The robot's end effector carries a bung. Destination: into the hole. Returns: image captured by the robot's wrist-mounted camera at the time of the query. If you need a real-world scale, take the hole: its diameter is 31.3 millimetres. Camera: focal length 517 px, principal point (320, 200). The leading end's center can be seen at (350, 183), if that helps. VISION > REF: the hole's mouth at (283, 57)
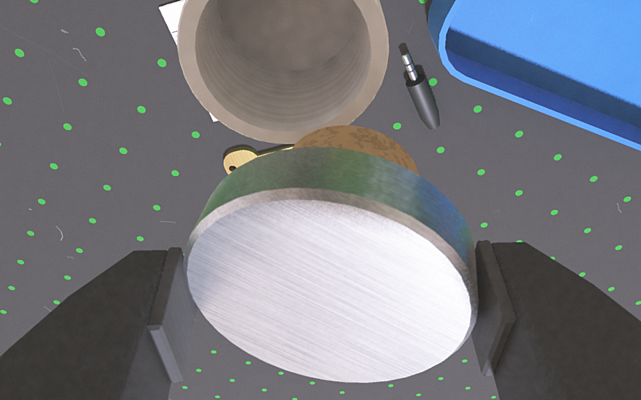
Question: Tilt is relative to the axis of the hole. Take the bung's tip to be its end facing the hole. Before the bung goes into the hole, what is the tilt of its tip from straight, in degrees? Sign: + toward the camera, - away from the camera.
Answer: +1.9°
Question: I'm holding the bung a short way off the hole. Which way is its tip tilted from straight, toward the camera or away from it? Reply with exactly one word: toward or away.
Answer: toward
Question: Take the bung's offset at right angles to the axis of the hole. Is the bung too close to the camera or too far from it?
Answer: Too far
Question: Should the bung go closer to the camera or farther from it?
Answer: Closer
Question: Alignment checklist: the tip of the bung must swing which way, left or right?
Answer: left
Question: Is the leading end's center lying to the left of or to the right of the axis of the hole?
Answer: Right
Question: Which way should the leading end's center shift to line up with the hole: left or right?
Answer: Left
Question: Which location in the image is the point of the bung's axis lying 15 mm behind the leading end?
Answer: (337, 240)
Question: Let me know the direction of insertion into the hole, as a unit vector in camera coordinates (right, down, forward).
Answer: [-0.01, -0.64, 0.77]
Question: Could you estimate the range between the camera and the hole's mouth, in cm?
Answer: 9.6 cm
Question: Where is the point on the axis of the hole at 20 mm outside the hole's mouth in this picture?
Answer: (278, 113)
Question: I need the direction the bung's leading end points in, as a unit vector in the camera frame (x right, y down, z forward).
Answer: [0.18, -0.65, 0.73]
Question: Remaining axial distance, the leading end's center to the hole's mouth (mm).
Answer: 11.5 mm
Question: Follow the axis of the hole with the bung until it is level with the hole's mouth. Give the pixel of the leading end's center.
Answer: (347, 148)
